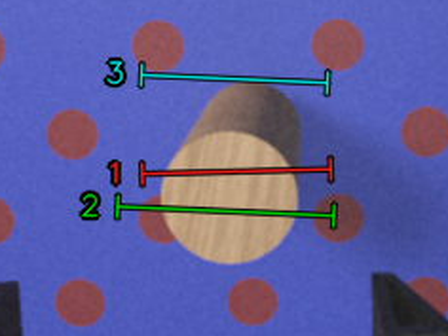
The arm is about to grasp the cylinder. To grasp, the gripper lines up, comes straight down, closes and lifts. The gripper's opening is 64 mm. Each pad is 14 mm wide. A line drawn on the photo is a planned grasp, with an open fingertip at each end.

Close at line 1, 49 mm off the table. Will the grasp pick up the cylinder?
Yes.
